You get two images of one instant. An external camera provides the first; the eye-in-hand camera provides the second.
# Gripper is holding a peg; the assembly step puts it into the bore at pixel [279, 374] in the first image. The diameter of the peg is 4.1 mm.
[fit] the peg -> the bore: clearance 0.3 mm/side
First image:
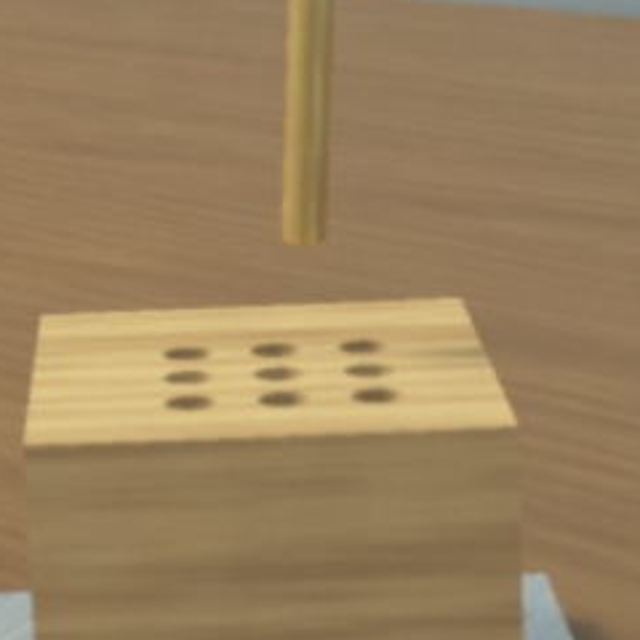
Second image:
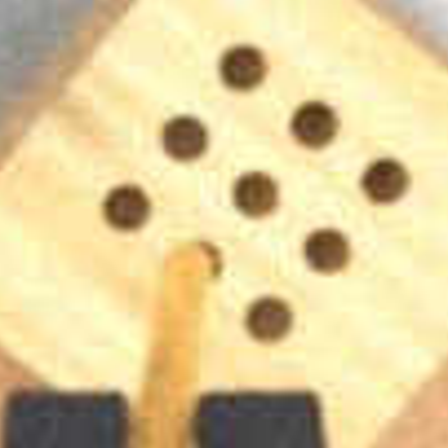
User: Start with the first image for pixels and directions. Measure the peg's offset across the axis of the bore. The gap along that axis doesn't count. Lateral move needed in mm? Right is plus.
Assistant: -2.7 mm

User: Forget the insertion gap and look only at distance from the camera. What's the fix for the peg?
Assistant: Move it toward the camera.

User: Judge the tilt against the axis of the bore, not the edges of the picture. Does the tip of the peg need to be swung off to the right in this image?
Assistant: Yes.

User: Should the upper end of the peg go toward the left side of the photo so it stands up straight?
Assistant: Yes
